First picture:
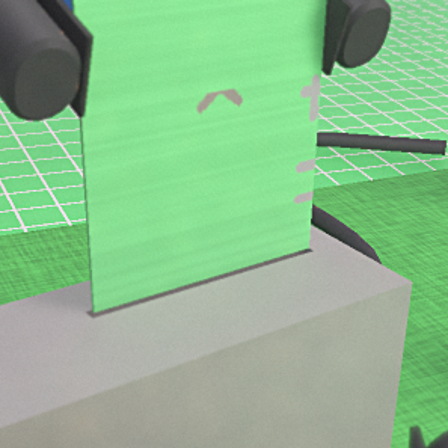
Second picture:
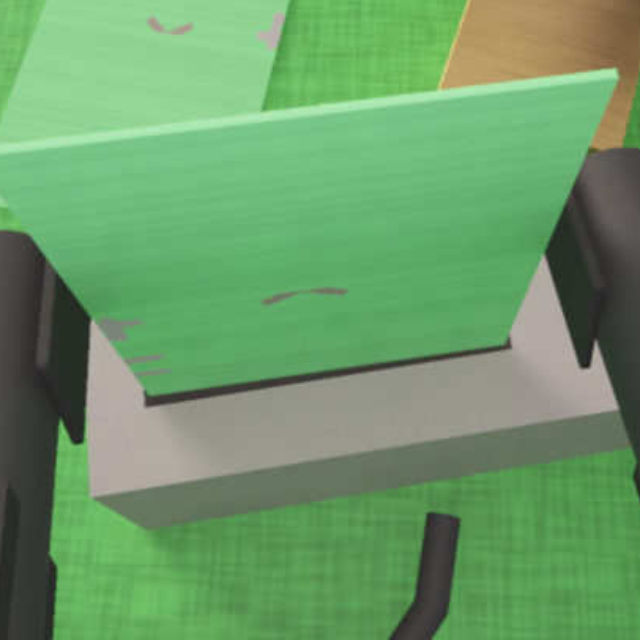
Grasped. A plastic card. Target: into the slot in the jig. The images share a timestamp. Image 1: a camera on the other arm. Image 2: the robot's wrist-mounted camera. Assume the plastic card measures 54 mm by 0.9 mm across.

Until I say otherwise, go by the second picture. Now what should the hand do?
It's lined up and straight, so push it straight in.
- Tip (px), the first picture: (208, 277)
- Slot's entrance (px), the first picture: (207, 279)
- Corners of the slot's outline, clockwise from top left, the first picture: (85, 312), (305, 246), (313, 250), (92, 318)
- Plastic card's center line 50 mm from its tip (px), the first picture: (210, 38)
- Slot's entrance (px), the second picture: (330, 368)
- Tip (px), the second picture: (329, 367)
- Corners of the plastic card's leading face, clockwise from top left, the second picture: (158, 389), (494, 340), (495, 346), (159, 395)
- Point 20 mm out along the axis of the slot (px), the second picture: (325, 333)
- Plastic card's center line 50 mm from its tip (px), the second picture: (318, 256)
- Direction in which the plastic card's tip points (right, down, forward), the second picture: [-0.02, 0.48, 0.88]
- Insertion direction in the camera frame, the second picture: [-0.01, 0.47, 0.88]
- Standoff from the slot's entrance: 0.4 mm
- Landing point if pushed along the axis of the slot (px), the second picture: (329, 368)
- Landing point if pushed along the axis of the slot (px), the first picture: (208, 279)
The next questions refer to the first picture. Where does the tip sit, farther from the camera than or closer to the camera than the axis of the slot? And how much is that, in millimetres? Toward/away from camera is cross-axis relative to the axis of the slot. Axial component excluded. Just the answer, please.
0.0 mm
